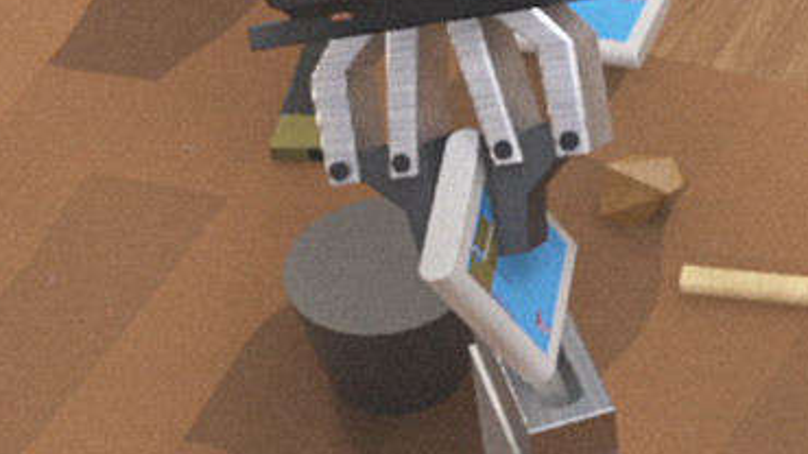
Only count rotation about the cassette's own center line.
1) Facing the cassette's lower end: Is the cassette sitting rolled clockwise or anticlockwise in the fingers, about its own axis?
Anticlockwise
